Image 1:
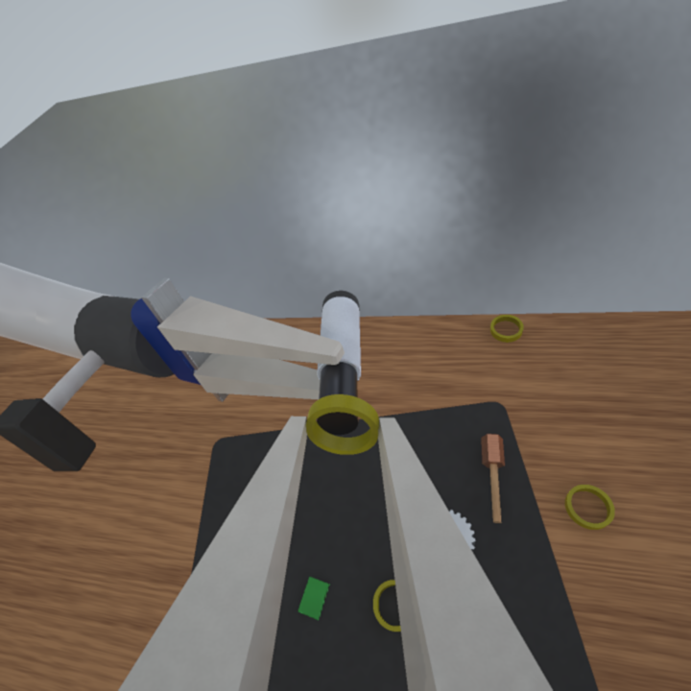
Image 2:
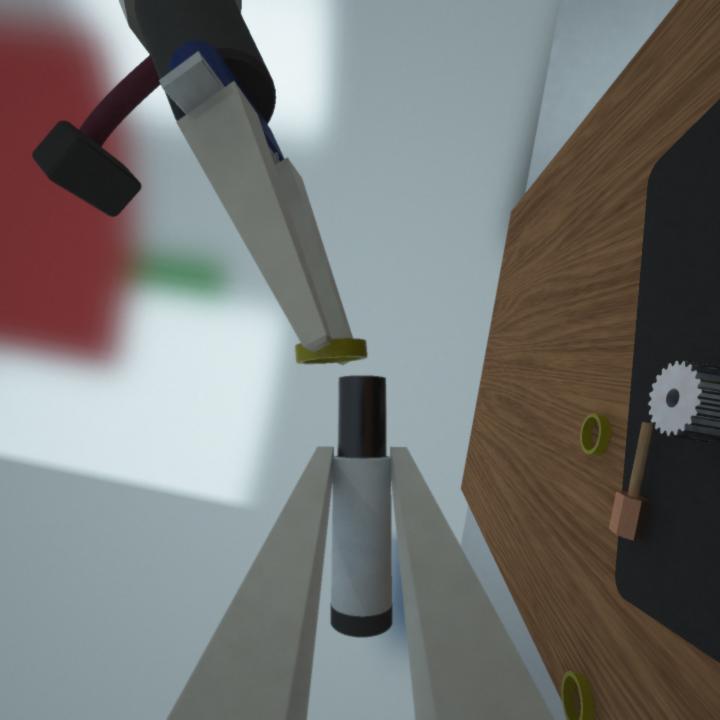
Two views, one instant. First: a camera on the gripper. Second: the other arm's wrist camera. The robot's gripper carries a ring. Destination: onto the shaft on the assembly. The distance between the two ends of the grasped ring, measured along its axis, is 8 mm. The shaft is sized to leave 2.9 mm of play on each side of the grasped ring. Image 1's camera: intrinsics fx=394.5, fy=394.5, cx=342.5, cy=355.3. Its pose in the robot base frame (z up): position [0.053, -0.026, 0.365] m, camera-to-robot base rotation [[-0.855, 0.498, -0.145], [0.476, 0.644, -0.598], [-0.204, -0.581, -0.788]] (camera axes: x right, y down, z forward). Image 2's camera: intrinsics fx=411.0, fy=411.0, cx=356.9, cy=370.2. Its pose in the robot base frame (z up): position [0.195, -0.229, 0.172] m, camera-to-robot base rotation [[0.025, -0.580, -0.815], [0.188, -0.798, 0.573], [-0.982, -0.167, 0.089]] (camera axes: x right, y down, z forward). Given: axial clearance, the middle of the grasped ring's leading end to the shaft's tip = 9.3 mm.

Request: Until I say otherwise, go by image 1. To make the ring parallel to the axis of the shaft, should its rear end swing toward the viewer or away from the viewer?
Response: away
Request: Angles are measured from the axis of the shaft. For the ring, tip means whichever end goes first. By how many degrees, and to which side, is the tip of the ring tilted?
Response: 6° to the right
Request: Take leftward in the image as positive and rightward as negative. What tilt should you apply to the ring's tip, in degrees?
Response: 6°
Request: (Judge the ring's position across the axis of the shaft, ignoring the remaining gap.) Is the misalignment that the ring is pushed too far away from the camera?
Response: No
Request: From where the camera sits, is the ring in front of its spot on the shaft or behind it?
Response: in front
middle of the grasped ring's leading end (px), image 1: (343, 419)
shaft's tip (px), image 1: (337, 423)
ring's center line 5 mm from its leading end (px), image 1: (342, 427)
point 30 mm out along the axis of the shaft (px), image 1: (335, 476)
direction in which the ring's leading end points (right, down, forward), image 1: [0.11, -0.64, 0.76]
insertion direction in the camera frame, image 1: [0.01, -0.69, 0.72]
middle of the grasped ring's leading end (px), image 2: (332, 360)
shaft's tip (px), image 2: (362, 378)
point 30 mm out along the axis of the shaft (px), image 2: (362, 313)
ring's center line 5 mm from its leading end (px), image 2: (331, 349)
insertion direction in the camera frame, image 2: [-0.01, 0.99, -0.14]
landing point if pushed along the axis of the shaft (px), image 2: (331, 380)
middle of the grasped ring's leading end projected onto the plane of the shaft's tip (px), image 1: (343, 403)
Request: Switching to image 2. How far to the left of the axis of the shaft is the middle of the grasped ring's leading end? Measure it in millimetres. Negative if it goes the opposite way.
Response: +13.9
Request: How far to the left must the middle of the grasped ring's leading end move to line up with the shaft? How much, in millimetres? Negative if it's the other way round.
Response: -13.9
